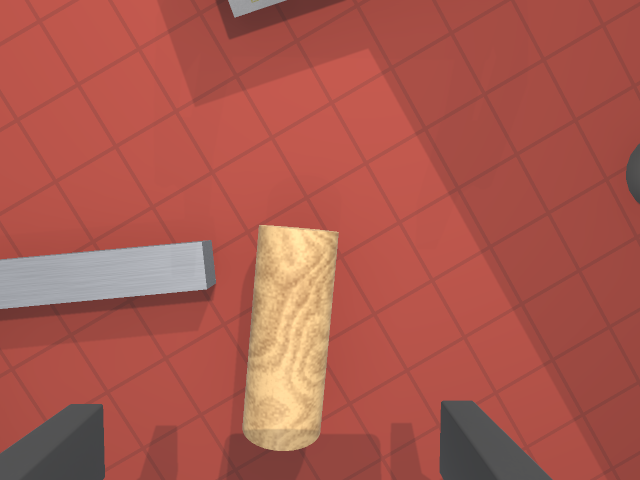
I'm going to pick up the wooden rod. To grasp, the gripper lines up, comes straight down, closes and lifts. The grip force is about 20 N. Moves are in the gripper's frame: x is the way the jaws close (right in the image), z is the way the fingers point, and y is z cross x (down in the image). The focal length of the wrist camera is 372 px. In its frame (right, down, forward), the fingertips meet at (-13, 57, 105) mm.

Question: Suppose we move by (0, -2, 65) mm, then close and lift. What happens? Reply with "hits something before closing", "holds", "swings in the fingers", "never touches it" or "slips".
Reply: holds

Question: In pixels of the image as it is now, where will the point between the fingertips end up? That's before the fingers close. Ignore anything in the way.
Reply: (287, 352)

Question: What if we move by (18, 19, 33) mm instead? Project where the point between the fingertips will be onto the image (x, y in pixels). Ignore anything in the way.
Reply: (331, 434)

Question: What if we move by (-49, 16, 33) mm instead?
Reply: (150, 430)

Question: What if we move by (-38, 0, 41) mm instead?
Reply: (187, 378)
